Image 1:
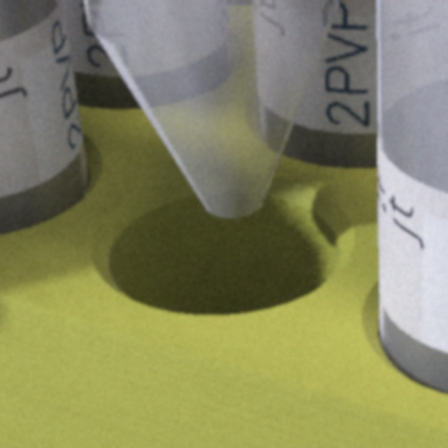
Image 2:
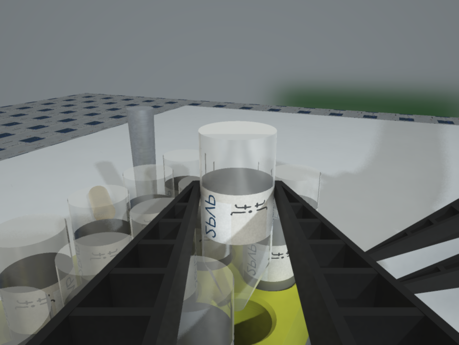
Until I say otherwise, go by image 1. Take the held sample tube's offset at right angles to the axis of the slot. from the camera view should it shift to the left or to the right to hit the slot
to the left
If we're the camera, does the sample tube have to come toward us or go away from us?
toward us
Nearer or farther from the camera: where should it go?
nearer
